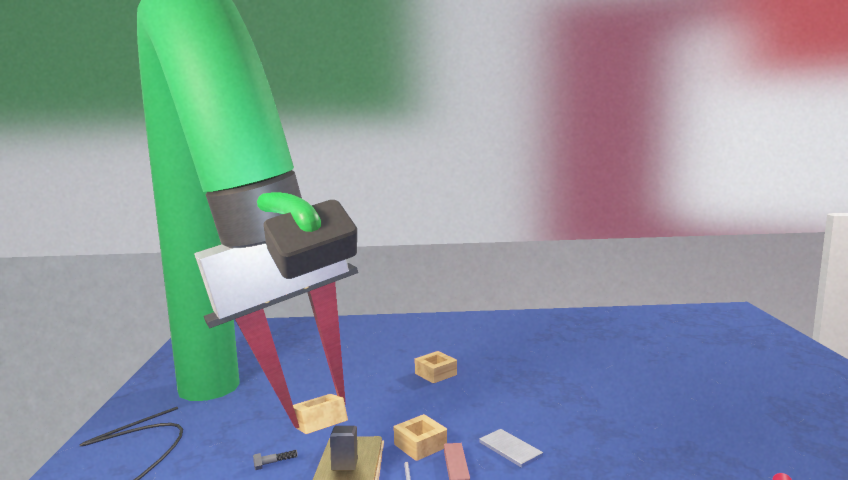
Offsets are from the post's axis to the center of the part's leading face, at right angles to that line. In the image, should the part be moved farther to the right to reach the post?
Yes
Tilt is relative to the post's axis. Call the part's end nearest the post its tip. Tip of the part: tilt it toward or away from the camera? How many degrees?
Away, 9°
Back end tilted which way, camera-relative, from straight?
Away from the camera.
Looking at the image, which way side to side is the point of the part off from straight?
Right
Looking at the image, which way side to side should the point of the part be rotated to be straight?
Left
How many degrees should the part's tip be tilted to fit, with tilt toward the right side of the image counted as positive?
-10°
